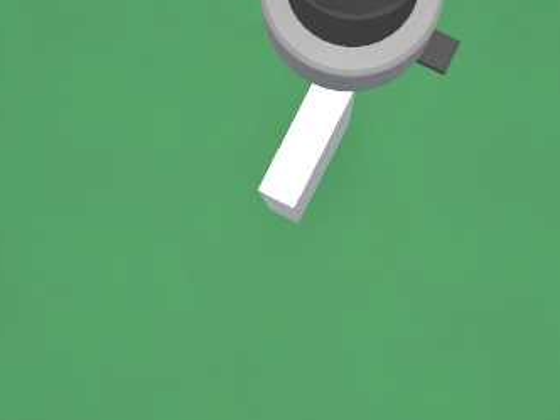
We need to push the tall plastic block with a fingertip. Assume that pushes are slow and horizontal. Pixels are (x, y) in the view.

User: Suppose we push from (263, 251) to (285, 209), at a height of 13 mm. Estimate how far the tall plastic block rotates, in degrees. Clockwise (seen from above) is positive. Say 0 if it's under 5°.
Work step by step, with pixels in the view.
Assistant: In the view, it goes mostly up.
The center of mass is at (308, 153). Projected to the push's height, it's at (309, 163).
The push's line passes through the center of mass.
Pushing up, through the center of mass, slides it with almost no turn.
Answer: 0
